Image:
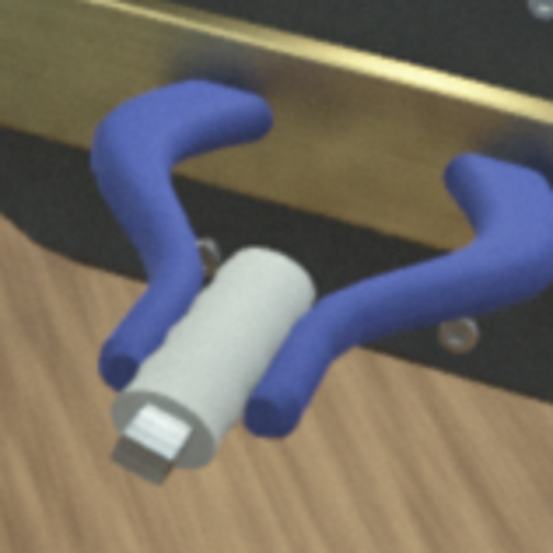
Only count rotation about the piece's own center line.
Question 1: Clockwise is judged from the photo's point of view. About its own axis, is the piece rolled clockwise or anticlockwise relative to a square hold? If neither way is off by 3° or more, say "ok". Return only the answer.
clockwise
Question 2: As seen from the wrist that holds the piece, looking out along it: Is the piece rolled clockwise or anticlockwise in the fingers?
anticlockwise
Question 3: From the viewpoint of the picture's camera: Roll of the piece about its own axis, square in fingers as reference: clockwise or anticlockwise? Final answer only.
clockwise
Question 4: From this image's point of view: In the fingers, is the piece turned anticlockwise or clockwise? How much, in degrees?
12° clockwise
